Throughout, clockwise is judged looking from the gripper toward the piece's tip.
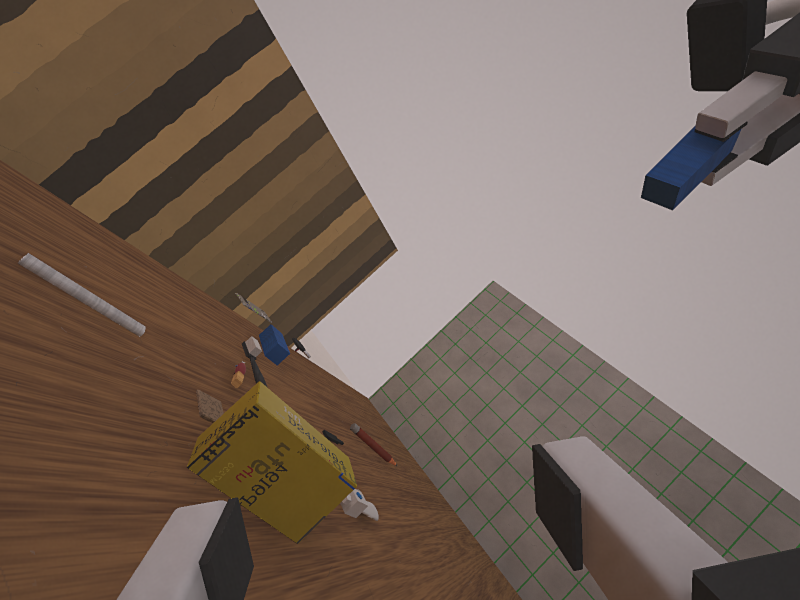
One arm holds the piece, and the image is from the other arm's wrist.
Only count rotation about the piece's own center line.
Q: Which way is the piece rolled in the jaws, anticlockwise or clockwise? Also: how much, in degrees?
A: 5° anticlockwise

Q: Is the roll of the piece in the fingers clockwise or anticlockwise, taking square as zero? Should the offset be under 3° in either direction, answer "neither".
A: anticlockwise
